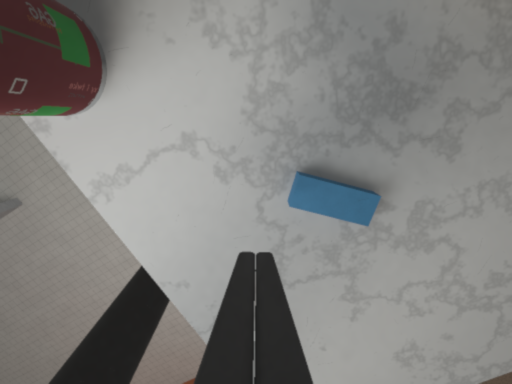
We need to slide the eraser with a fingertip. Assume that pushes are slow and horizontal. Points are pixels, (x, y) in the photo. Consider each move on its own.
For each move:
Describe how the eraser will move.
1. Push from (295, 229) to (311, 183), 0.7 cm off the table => It slides, and turns clockwise by about 40° (seen from above).
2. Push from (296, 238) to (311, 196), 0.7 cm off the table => It slides, and turns clockwise by about 25° (seen from above).
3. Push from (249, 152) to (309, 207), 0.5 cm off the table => It slides, and turns counterclockwise by about 20° (seen from above).
